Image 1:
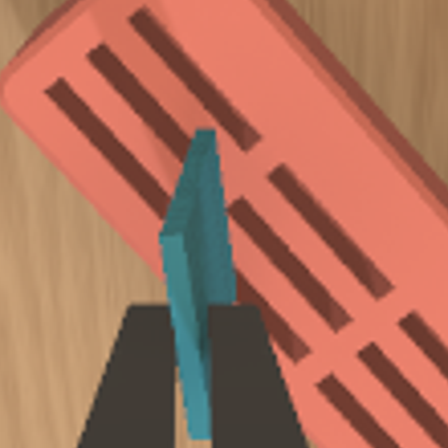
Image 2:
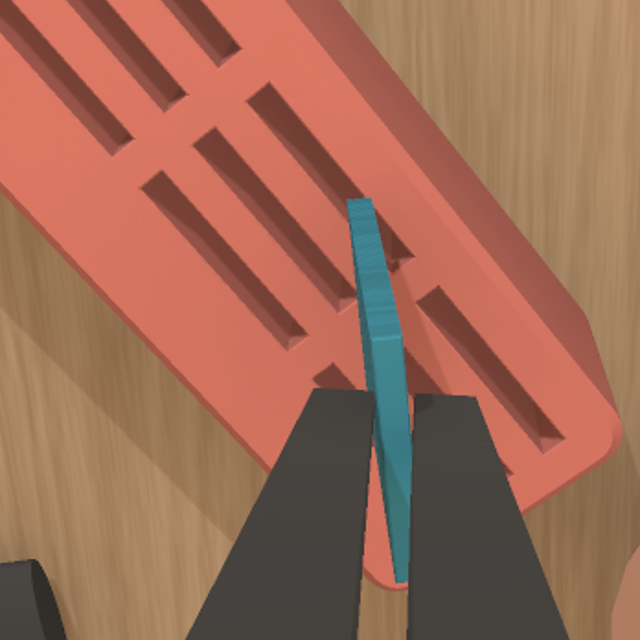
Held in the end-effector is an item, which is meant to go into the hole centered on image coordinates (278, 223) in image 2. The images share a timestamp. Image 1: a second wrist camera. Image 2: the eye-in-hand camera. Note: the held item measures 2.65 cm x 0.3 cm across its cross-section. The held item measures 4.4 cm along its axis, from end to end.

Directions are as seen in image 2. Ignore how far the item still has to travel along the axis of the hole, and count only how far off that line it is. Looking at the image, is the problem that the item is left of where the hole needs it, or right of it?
It's right of it.
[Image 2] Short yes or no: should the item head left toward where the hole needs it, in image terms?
Yes
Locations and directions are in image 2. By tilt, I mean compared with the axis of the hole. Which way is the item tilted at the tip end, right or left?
Left
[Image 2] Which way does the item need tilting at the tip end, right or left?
Right
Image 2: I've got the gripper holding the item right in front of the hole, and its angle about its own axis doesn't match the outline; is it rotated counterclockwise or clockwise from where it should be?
It's rotated 33° clockwise from where it should be.
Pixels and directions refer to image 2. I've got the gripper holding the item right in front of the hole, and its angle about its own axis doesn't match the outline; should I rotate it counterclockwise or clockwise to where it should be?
Rotate it 33° counterclockwise.
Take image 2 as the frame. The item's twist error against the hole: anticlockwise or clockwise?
The twist error is clockwise.
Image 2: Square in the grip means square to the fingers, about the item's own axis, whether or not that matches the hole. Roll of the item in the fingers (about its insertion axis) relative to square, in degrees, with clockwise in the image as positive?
-8°
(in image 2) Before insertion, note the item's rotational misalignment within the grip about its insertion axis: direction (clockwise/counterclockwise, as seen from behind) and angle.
Counterclockwise, 8°
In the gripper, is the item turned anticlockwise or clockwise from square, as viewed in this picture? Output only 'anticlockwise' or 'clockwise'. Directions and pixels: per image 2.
anticlockwise
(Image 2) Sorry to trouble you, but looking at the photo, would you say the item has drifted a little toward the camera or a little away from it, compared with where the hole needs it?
away
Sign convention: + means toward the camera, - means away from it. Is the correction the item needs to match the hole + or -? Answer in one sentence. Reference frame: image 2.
The correction is +.
